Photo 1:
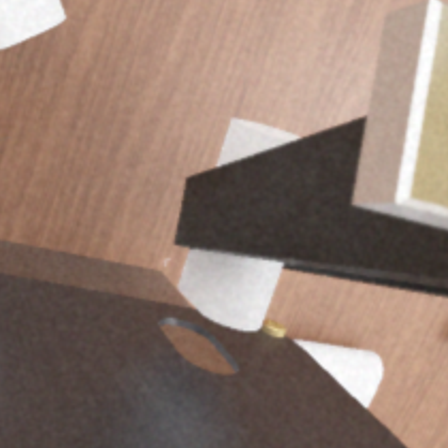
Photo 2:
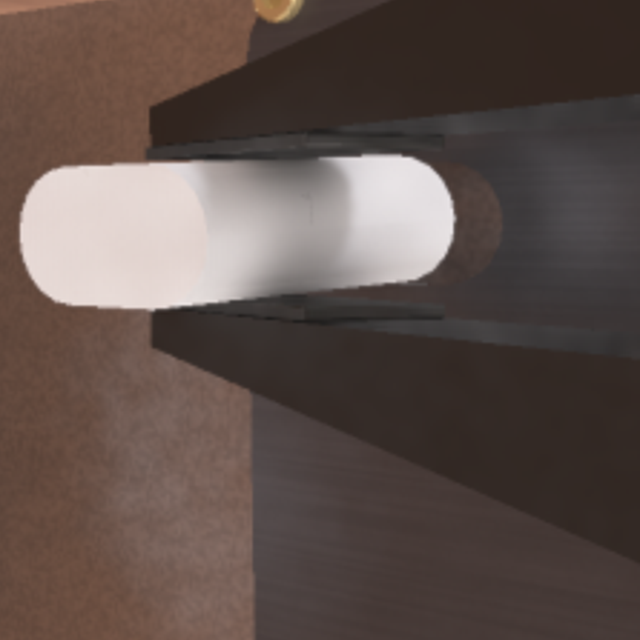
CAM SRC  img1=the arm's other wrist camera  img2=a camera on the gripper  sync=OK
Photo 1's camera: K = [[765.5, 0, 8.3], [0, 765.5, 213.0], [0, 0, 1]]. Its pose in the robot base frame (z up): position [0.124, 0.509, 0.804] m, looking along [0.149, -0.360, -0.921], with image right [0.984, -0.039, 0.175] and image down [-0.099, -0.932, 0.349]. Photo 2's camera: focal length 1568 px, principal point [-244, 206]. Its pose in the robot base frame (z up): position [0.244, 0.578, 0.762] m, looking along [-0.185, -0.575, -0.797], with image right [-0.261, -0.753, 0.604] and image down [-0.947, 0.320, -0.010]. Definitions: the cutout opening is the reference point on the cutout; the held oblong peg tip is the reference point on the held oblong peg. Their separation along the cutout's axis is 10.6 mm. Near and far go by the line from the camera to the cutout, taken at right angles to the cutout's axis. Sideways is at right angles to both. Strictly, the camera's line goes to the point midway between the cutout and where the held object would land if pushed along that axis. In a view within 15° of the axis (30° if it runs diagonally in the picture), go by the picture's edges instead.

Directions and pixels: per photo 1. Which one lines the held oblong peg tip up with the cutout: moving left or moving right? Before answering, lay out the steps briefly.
Tip at [217, 305], cutout at [197, 344]
Gap along the axis ≈ 10.6 mm
Pushed straight in, it lands at [201, 346]
Its miss has a component of 4.3 px right
Scale that way ≈ 4.6 px/mm
Offset = 4.3 / 4.6 = 0.9 mm
Answer: Left
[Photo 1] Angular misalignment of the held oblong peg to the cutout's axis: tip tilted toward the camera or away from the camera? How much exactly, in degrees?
Toward, 1°
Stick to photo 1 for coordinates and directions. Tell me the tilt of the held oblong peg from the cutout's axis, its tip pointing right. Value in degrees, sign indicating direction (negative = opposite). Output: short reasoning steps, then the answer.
Tip at [217, 305]
30 mm back along its center line: [260, 177]
If it were straight, that would be at [266, 179]
The difference has a component of 6.5 px left
At about 4.93 px/mm, that's 6.5 / 4.93 = 1.3 mm
Its rear end leans asin(1.3 / 30) = 2° that way, so its tip points right
Answer: 2
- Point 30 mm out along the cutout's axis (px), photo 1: [244, 224]
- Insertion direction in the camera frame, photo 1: [-0.27, 0.92, 0.30]
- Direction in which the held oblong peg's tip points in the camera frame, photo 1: [-0.23, 0.94, 0.27]
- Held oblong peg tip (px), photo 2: [353, 218]
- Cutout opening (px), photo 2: [399, 223]
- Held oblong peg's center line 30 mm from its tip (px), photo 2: [175, 231]
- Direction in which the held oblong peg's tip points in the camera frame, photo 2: [0.82, -0.04, 0.57]
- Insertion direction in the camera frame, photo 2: [0.80, -0.01, 0.60]
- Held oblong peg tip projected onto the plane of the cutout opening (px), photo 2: [404, 217]
